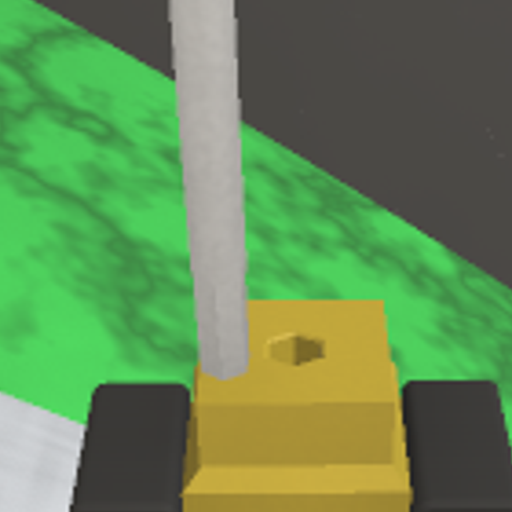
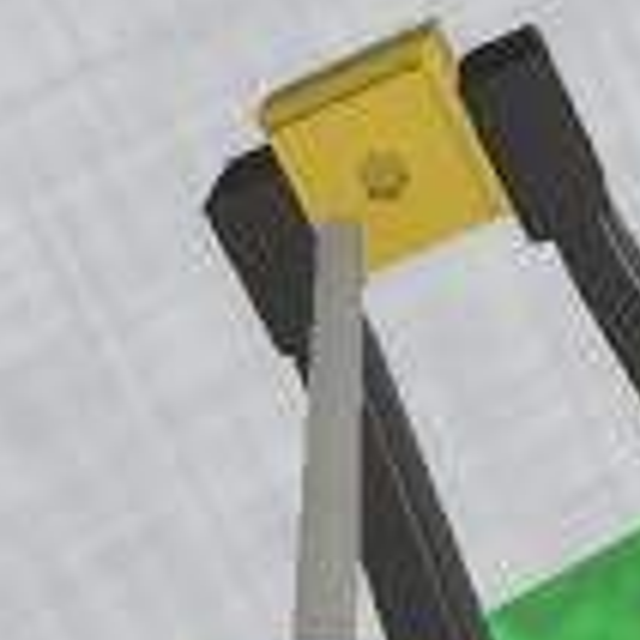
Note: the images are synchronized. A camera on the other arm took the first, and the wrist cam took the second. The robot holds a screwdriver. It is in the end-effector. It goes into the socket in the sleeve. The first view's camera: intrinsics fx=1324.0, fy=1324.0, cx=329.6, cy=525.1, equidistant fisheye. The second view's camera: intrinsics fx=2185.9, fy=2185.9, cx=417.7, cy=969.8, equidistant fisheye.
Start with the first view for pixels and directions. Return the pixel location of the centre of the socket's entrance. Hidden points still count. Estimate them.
x=295, y=348
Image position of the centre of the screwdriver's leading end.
x=225, y=365
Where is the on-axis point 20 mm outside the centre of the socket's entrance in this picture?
x=293, y=127
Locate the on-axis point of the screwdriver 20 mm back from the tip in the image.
x=211, y=160
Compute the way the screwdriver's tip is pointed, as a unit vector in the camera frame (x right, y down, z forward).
[0.00, 0.66, 0.75]
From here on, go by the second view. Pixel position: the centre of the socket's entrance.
x=380, y=177
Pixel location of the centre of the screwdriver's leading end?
x=341, y=233
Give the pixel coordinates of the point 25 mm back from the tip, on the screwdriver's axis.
x=336, y=339
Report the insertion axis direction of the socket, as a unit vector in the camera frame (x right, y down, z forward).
[0.04, -0.53, 0.85]
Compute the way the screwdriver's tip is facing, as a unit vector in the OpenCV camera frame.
[-0.01, -0.65, 0.76]
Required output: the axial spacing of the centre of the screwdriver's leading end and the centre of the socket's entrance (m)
0.0004 m
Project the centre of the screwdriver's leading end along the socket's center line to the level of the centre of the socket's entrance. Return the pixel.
x=341, y=232
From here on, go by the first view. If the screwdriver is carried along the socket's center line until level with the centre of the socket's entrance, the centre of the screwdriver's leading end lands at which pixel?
x=225, y=370
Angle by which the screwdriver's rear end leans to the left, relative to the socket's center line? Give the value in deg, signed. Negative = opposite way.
1
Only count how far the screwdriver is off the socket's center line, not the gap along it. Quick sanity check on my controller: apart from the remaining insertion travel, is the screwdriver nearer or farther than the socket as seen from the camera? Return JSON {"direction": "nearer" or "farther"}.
{"direction": "nearer"}
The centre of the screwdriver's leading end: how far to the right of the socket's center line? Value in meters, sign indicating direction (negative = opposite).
-0.0058
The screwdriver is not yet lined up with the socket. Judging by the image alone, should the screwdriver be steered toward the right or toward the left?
Toward the right
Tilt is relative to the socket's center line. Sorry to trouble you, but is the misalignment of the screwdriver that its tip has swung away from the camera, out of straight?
Yes
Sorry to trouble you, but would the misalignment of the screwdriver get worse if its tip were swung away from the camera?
Yes
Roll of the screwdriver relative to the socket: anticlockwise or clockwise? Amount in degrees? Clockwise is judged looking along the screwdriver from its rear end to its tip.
Unclear from this view: probably between 10° clockwise and 22° anticlockwise. I'd look again from closer, or from another side.
